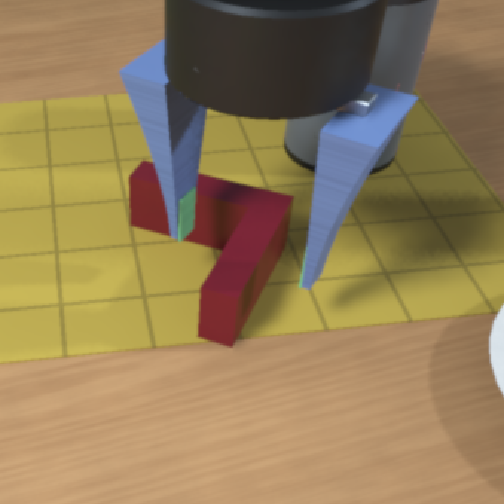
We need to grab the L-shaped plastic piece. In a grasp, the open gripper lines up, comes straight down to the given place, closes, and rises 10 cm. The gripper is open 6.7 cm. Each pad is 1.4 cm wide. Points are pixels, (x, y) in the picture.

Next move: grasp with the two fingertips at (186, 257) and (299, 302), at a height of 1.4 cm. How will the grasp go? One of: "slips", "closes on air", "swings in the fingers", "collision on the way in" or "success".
success
